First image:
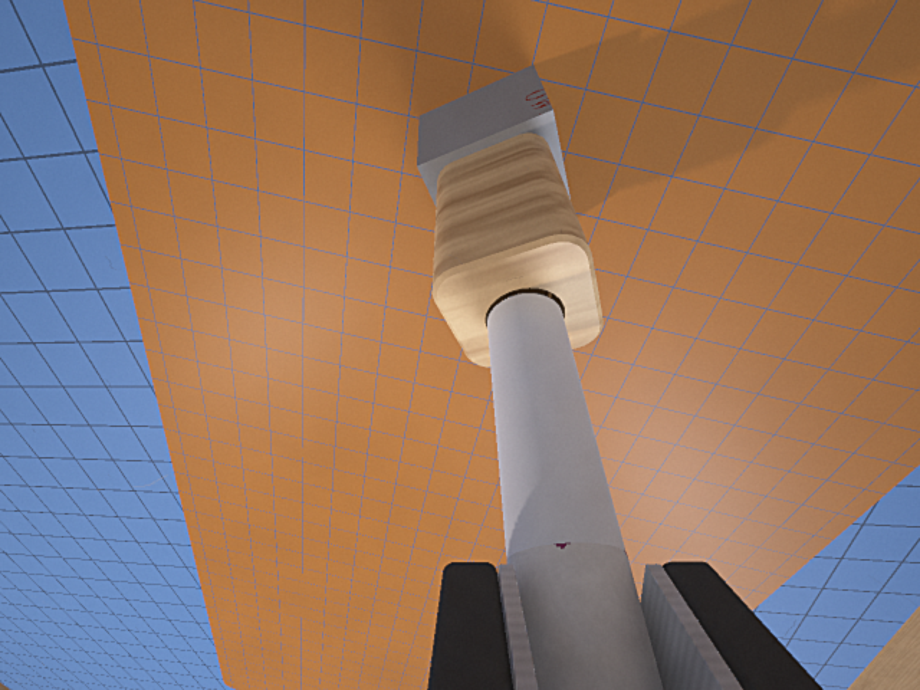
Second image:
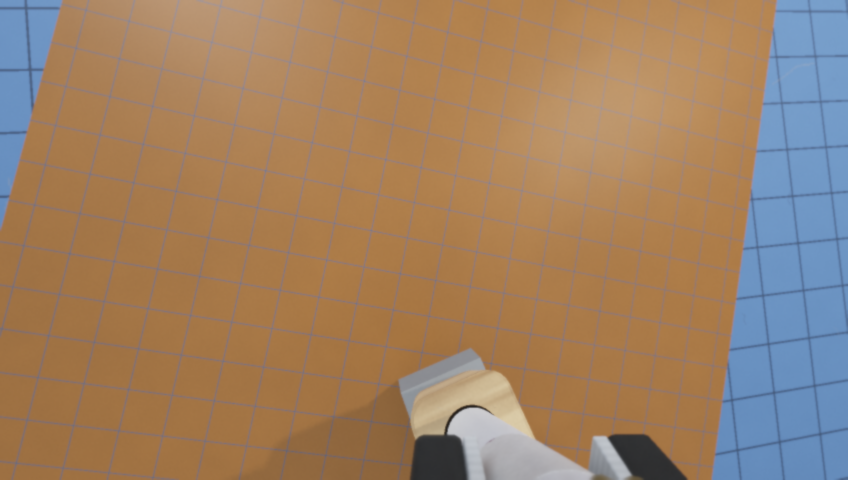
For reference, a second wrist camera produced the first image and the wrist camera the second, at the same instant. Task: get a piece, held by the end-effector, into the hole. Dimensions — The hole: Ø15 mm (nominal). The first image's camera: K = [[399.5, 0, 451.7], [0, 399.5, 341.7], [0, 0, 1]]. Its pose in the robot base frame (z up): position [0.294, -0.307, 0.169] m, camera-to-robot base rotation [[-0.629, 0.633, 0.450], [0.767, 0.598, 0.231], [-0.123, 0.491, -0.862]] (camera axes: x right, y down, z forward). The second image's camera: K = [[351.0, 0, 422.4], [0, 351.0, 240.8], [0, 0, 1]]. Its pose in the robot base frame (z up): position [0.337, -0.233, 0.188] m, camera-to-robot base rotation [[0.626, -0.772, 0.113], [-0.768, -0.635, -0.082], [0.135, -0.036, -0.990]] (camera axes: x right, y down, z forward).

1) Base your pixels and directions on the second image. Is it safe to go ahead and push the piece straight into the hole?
Yes. It's lined up and straight, so slide it straight in.
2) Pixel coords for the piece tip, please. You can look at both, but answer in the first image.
(523, 318)
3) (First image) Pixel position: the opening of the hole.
(524, 318)
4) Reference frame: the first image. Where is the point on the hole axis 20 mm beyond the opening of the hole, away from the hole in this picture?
(540, 408)
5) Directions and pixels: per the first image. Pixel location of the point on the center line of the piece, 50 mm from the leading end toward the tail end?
(581, 652)
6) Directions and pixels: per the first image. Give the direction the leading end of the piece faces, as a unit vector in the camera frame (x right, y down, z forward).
[0.00, -0.74, 0.67]
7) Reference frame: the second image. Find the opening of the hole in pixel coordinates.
(473, 437)
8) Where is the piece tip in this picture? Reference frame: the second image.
(474, 437)
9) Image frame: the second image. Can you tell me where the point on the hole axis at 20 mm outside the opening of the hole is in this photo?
(487, 454)
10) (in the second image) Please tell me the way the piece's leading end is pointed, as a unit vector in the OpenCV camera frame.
[-0.01, 0.35, 0.94]
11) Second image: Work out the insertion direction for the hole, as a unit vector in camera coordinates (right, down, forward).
[-0.01, 0.35, 0.94]
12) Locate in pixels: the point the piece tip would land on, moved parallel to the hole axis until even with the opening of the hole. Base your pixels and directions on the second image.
(474, 437)
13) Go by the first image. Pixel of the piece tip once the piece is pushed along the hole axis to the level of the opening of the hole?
(523, 317)
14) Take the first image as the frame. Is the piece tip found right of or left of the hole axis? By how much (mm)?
left, 0.2 mm
